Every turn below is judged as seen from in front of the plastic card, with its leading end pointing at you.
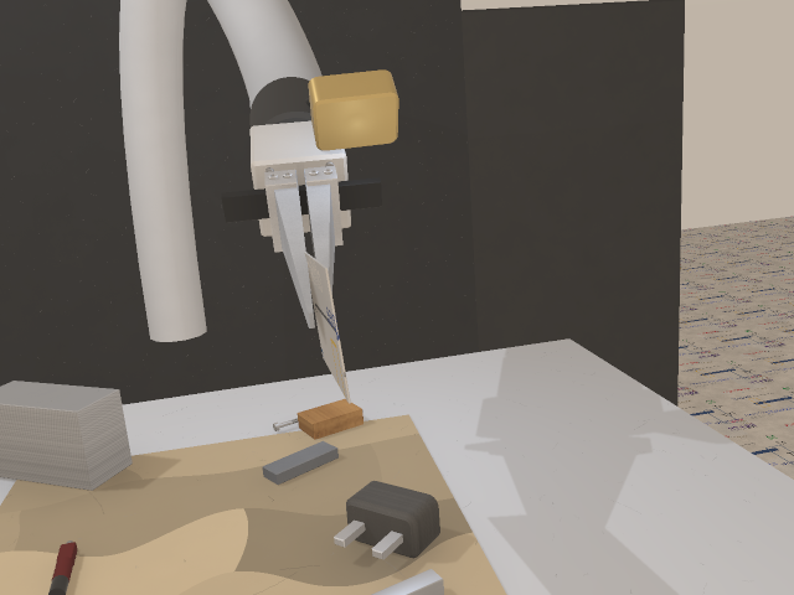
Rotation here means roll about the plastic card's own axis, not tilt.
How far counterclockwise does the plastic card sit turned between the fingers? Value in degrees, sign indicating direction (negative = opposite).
3.5

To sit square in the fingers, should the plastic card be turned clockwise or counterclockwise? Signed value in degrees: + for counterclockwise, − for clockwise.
-3.5
